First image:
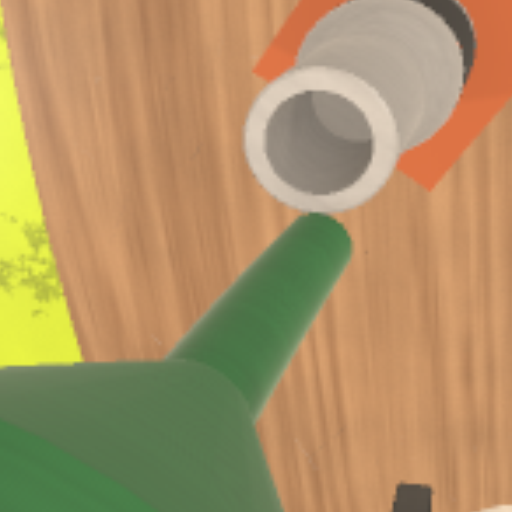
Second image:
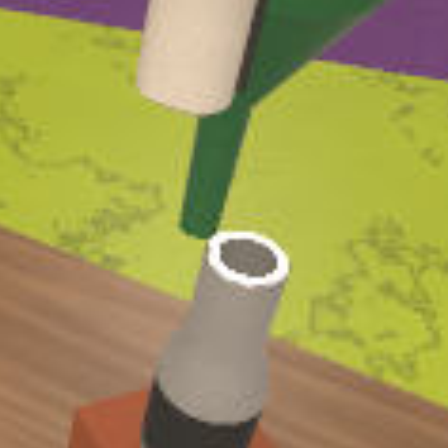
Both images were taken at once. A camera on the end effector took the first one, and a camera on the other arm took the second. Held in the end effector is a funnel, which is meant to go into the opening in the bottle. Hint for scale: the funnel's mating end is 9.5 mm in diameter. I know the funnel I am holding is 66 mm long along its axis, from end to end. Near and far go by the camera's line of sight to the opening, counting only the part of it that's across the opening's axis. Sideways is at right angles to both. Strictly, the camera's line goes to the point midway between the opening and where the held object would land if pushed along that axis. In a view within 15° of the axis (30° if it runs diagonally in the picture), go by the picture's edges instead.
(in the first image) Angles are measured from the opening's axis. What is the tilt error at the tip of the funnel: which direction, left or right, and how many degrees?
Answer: Right, 4°

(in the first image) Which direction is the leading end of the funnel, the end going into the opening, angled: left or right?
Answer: right

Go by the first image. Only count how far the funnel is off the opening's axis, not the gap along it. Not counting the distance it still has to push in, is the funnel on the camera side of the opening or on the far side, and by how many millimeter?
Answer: On the far side, 8.7 mm.

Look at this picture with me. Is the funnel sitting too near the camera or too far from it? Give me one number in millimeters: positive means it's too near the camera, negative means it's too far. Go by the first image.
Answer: -8.7 mm

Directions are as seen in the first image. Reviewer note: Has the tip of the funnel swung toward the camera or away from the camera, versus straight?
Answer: The tip has swung 6° toward the camera.

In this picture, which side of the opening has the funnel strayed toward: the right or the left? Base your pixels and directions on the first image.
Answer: It has strayed toward the right.

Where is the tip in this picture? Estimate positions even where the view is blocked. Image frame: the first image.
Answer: (318,244)

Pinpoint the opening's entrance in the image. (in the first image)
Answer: (318,143)

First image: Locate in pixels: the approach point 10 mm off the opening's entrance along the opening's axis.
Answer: (292,173)

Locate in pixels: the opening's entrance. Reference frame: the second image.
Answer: (247,256)

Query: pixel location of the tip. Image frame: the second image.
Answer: (197,227)

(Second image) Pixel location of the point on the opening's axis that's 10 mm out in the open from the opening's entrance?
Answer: (258,219)

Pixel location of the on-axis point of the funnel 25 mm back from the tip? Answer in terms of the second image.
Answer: (222,121)

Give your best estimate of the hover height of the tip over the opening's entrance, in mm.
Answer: 2.4 mm

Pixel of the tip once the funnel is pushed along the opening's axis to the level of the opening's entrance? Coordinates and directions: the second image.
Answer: (195,236)

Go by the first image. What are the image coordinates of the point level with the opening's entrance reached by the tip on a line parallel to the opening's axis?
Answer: (323,236)
